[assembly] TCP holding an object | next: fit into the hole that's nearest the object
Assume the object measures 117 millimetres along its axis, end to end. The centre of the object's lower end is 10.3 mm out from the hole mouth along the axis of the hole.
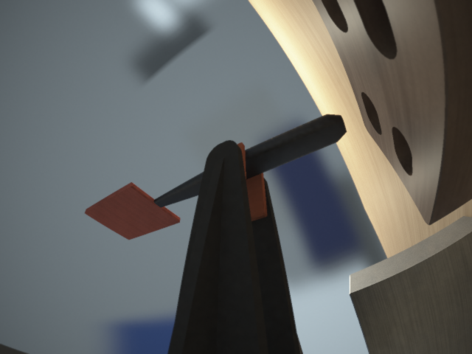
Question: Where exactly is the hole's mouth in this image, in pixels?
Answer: (371,114)
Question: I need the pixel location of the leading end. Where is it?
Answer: (343,123)
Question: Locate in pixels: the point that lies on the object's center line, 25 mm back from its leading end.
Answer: (273,153)
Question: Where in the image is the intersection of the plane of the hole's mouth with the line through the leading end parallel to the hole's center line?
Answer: (370,109)
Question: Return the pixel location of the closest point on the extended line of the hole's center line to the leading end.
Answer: (345,128)
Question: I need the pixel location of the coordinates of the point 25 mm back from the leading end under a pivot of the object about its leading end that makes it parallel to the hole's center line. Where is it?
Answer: (276,159)
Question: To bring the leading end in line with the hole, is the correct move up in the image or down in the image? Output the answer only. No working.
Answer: Down
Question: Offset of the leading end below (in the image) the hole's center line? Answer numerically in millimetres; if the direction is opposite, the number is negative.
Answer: -1.6
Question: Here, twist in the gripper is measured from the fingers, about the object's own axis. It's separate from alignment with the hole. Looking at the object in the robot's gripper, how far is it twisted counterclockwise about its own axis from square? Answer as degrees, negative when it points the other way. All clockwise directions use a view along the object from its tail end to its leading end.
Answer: +0.1
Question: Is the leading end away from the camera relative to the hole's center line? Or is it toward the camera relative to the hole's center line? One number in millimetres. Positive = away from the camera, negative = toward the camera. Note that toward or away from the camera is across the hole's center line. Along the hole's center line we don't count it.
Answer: -1.8
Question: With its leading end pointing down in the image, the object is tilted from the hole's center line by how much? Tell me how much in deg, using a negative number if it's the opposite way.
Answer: +5.2
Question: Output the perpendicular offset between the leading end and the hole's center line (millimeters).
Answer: 2.4
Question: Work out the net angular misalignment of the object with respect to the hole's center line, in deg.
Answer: 5.2
